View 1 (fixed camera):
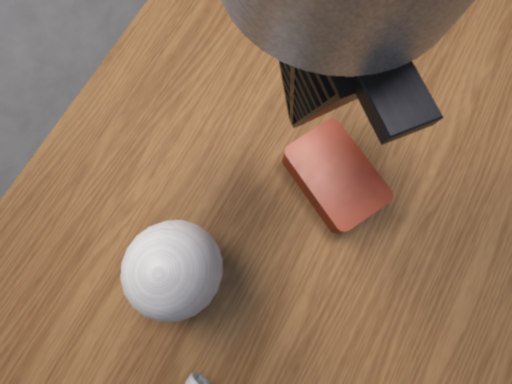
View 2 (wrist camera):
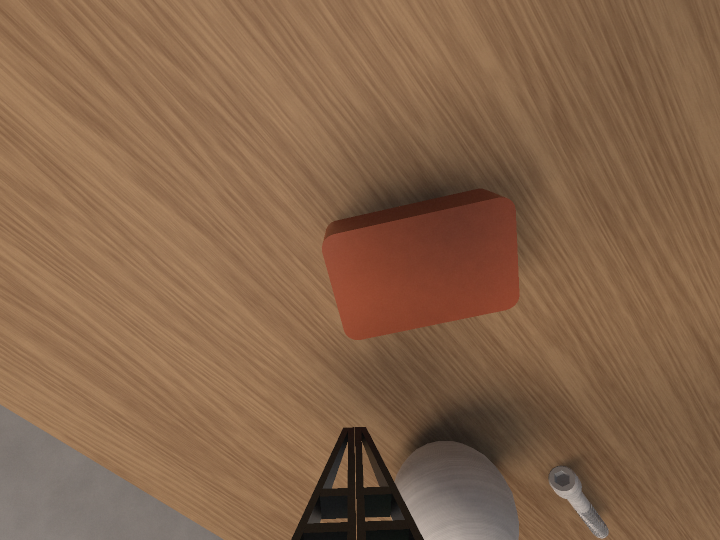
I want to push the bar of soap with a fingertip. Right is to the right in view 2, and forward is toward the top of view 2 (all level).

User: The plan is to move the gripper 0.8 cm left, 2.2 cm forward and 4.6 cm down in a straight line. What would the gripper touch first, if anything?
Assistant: Nothing
